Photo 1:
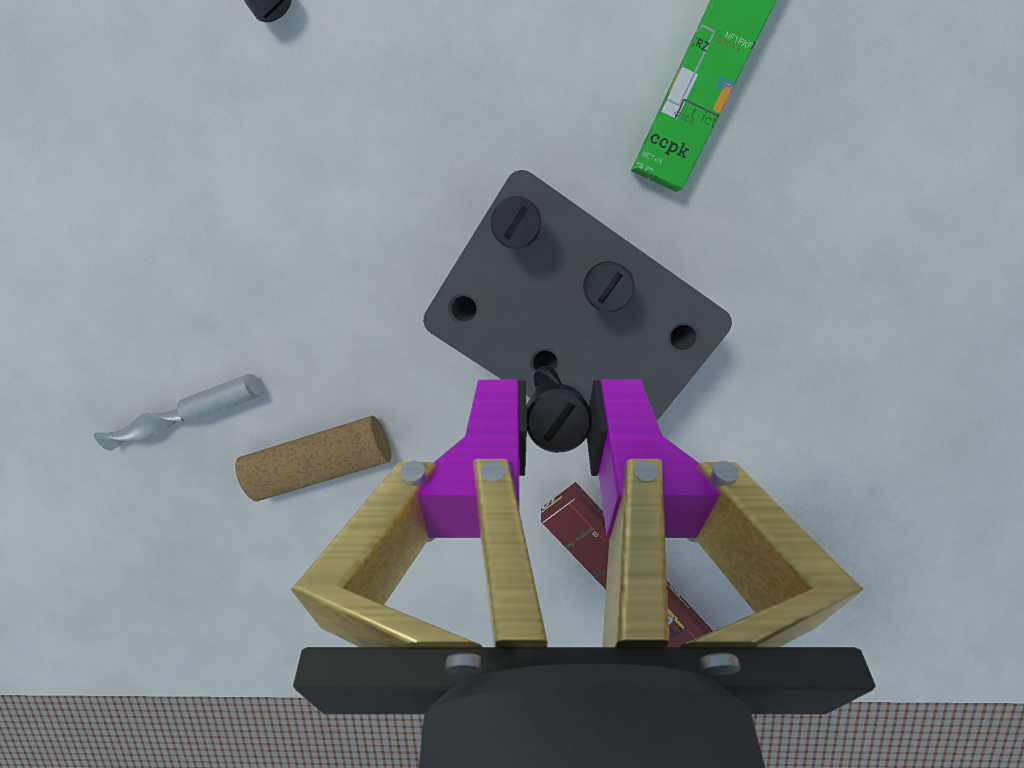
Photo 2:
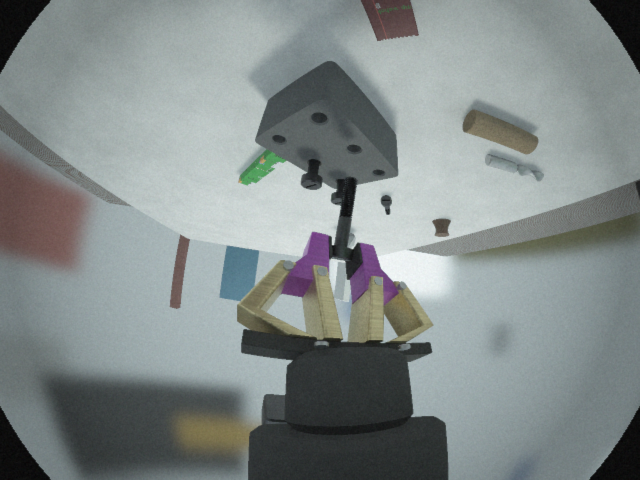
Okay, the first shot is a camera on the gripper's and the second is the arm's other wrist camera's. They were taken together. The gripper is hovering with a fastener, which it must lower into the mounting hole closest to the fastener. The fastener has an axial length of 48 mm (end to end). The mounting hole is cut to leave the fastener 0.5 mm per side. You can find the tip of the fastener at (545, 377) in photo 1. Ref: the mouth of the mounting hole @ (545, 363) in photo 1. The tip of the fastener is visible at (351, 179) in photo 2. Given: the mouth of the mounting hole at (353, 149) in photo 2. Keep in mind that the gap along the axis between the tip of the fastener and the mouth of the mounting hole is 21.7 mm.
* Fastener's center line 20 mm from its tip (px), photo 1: (550, 392)
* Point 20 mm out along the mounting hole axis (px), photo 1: (545, 378)
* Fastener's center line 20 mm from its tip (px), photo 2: (346, 210)
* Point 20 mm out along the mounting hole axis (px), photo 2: (352, 176)
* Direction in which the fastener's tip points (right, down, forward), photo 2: [0.18, -0.97, 0.15]
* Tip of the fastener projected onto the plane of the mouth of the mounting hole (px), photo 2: (353, 150)
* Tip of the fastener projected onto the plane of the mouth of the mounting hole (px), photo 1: (545, 361)
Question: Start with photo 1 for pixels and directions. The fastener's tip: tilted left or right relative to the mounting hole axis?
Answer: Left
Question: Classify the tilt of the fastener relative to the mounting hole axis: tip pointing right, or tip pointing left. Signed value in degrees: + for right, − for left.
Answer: -3
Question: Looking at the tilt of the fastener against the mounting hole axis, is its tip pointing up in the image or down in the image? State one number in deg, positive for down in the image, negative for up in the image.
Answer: 4
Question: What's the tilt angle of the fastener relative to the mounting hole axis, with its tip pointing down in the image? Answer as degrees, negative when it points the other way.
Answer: 4
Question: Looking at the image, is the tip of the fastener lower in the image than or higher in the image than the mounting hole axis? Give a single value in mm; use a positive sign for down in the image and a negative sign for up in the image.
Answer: -1
